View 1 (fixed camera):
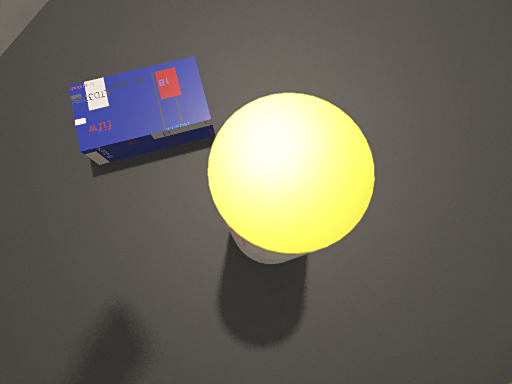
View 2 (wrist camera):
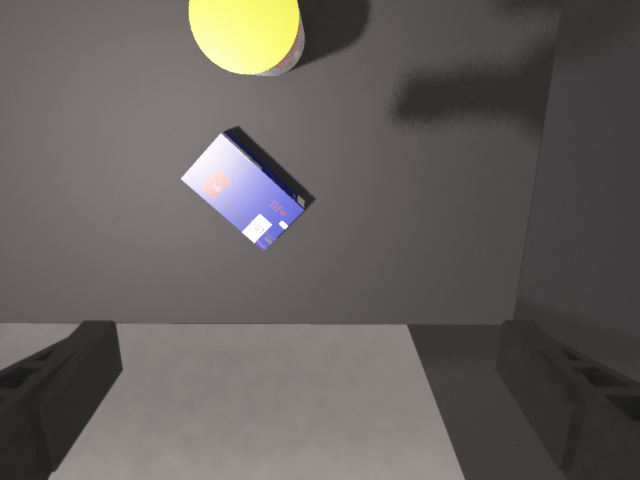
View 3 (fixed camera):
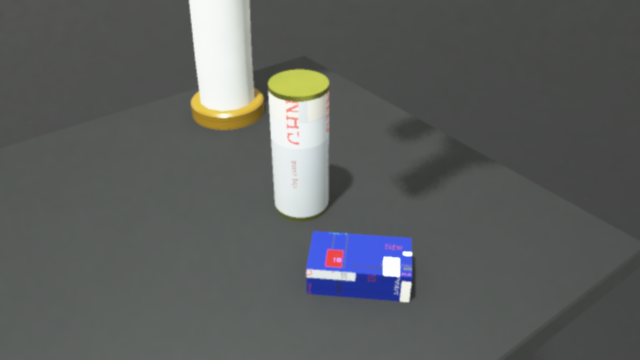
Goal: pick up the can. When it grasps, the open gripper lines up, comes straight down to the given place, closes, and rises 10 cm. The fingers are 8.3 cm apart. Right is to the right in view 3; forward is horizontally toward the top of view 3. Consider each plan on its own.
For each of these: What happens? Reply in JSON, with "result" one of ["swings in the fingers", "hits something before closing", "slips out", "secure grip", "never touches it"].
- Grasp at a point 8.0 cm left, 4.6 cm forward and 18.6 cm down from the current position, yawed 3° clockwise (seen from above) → {"result": "secure grip"}
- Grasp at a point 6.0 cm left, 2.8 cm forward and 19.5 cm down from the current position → {"result": "slips out"}
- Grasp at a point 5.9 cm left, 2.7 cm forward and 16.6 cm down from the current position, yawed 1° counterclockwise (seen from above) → {"result": "slips out"}
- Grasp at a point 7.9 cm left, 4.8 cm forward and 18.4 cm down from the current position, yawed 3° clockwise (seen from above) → {"result": "secure grip"}
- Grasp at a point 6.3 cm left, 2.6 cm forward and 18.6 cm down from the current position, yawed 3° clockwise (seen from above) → {"result": "slips out"}
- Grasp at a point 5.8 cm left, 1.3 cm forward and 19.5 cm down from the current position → {"result": "never touches it"}
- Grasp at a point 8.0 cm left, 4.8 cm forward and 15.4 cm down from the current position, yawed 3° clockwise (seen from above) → {"result": "never touches it"}
